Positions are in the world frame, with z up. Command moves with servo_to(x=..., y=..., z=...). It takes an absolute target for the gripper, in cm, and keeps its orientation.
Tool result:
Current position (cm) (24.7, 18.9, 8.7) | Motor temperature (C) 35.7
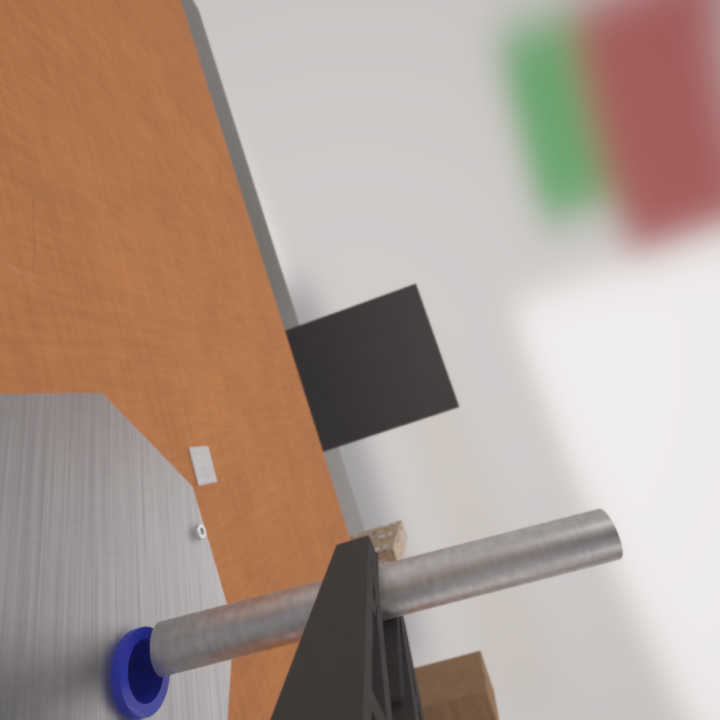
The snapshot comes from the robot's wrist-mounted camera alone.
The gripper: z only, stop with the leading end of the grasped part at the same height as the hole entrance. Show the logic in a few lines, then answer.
Now at (24.7, 18.9, 8.7)
Move by (0.0, 0.0, -0.2)
x: 24.7 + 0.0 = 24.7
y: 18.9 + 0.0 = 18.9
z: 8.7 - 0.2 = 8.5
Final answer: servo_to(x=24.7, y=18.9, z=8.5)
